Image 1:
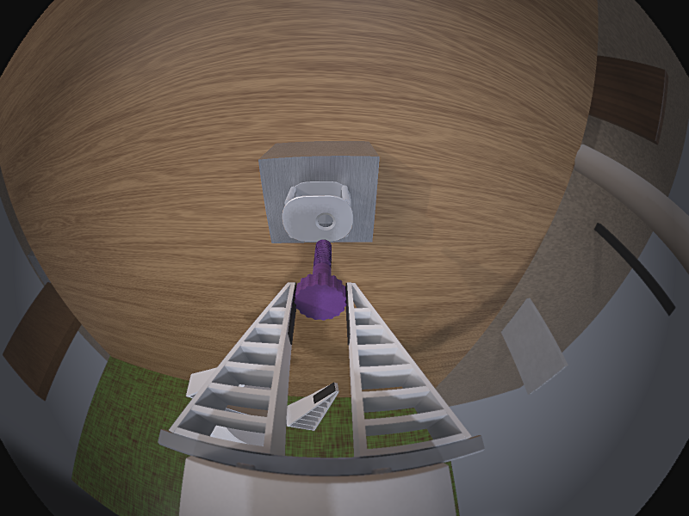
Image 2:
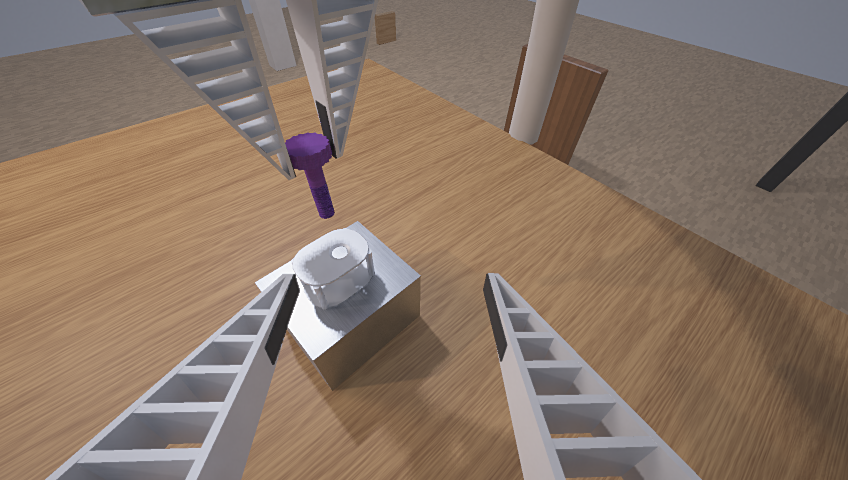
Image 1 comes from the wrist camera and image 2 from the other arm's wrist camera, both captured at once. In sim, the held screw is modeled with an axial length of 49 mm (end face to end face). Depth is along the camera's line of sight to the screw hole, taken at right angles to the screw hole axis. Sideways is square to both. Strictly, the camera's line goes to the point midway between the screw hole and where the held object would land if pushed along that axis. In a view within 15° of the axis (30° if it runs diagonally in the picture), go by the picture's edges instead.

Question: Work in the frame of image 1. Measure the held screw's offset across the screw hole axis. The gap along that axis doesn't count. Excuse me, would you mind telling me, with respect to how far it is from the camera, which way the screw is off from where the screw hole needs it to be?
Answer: Too near the camera
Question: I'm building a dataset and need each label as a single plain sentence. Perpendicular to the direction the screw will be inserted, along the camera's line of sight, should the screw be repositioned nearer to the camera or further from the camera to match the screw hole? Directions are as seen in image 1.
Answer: It should be repositioned further from the camera.
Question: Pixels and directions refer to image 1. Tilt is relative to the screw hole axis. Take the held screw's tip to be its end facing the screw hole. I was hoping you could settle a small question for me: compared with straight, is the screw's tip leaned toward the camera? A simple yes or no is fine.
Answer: No
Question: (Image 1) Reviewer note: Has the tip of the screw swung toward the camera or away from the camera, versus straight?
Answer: The tip has swung 3° away from the camera.
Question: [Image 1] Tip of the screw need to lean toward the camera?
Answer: Yes
